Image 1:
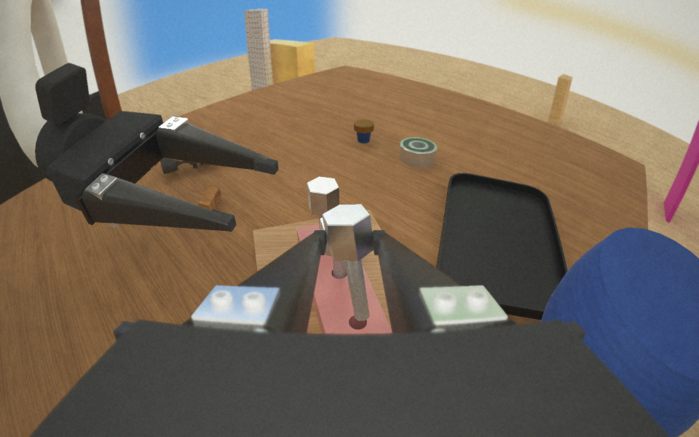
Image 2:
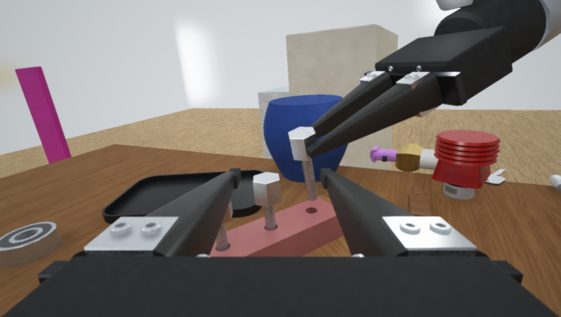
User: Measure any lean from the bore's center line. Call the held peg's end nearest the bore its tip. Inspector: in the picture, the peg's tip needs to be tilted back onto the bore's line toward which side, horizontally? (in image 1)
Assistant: Left
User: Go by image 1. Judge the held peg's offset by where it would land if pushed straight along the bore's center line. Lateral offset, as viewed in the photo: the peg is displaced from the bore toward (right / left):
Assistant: Right
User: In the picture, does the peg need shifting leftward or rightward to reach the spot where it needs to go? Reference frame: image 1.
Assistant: It needs shifting leftward.
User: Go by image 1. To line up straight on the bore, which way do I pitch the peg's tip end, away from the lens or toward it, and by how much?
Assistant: Away from the lens, 10°
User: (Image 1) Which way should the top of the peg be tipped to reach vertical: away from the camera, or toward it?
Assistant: toward
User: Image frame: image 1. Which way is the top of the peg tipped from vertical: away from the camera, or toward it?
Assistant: away
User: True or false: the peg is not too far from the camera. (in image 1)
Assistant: True
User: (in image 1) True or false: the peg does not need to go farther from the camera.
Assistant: False
